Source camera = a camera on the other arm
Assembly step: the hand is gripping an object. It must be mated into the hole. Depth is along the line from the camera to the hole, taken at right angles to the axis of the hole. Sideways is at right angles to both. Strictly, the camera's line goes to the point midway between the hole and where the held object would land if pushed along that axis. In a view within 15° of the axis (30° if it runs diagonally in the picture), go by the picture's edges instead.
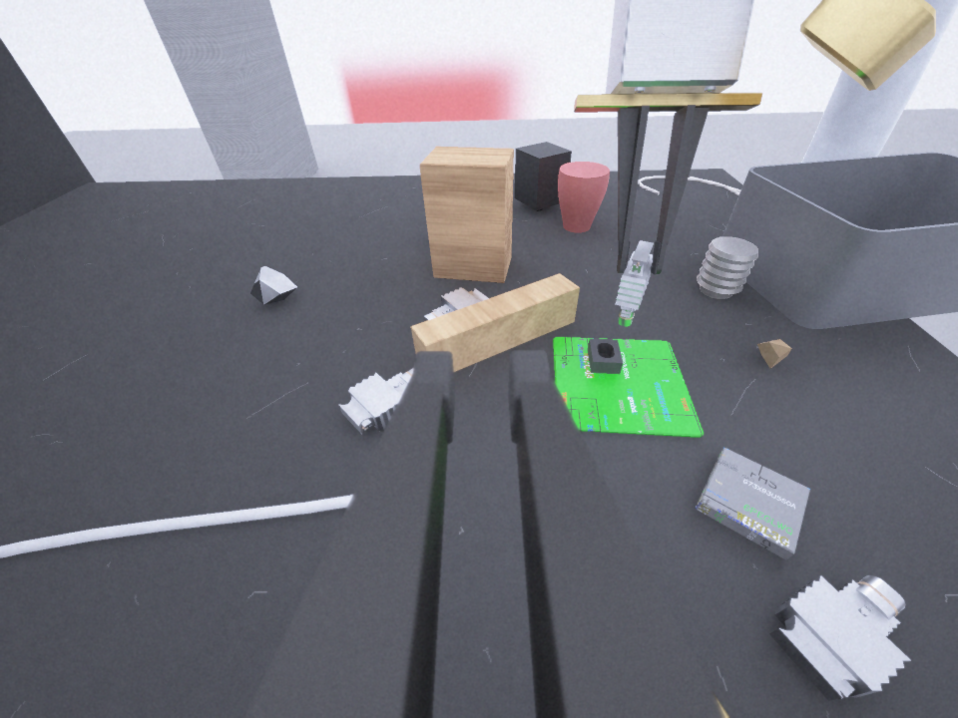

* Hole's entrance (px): (605, 350)
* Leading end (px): (625, 320)
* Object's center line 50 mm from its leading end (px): (641, 255)
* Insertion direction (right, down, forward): [0.03, 0.73, 0.69]
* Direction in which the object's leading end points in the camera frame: [0.05, 0.70, 0.71]
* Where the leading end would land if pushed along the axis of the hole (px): (621, 332)
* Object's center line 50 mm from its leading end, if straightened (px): (642, 254)
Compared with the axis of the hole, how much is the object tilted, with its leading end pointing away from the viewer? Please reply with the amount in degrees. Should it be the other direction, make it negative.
2.3
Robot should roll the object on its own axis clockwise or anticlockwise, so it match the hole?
anticlockwise
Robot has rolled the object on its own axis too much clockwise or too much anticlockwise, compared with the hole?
clockwise
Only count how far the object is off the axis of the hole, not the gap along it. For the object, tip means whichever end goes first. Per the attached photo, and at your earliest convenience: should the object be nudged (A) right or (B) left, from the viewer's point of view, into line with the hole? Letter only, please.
B
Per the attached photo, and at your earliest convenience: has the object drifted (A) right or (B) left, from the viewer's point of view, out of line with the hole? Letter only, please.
A
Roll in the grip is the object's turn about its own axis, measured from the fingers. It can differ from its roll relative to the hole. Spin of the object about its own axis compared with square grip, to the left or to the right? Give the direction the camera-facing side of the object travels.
Left
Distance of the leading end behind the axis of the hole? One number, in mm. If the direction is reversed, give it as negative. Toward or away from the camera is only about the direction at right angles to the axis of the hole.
22.7
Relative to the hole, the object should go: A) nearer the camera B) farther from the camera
A
